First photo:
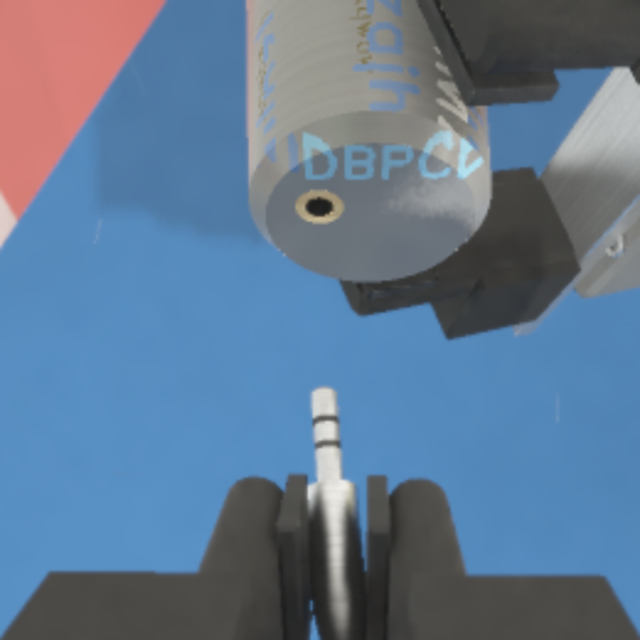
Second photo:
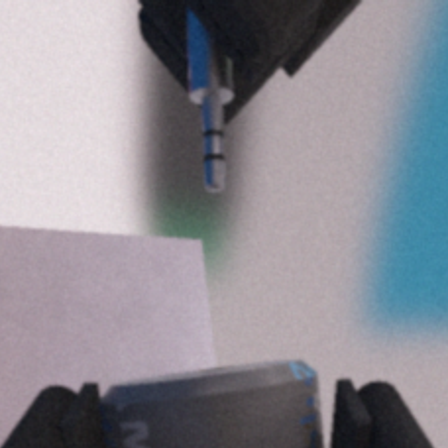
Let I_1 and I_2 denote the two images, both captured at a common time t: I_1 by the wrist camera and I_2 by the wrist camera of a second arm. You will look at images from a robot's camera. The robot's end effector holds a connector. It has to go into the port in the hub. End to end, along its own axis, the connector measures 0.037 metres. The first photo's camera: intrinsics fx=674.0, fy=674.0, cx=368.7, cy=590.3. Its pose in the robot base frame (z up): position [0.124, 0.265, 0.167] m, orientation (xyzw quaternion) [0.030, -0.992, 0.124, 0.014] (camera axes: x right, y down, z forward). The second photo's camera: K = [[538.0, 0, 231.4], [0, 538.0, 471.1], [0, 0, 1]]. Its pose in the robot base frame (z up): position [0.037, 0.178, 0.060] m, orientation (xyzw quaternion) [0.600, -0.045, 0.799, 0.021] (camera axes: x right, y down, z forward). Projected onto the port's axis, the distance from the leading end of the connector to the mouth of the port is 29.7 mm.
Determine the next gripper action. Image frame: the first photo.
Tilt the connector's back end 2.9° left and 4.5° farther from the camera, pivoting on its leading end. Shift the connector 4 mm farther from the camera. Then slide it straight in.
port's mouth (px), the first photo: [319, 207]
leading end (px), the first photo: [323, 391]
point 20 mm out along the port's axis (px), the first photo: [322, 337]
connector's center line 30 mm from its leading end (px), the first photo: [340, 609]
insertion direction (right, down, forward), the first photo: [-0.03, -0.99, 0.11]
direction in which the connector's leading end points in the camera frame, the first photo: [-0.08, -0.98, 0.18]
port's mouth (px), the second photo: [215, 368]
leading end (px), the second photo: [215, 190]
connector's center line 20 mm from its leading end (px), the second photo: [209, 54]
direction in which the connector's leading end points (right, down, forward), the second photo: [0.04, 0.97, 0.25]
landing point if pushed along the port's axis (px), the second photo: [236, 366]
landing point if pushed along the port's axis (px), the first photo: [319, 187]
